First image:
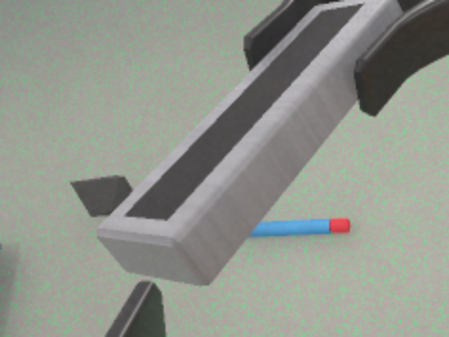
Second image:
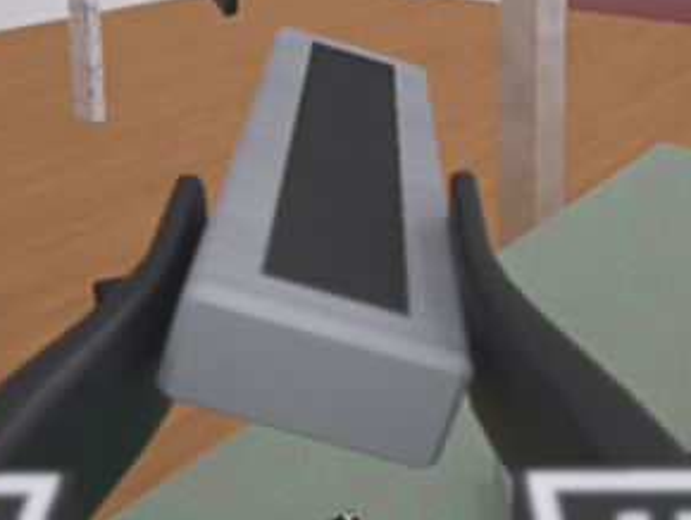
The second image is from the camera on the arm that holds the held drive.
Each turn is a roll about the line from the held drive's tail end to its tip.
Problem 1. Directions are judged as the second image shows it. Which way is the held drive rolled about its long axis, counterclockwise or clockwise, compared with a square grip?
clockwise
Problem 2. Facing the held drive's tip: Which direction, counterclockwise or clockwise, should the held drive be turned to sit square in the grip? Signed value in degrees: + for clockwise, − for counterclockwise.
18
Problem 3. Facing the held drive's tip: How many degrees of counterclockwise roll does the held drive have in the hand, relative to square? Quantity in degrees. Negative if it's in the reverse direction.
18
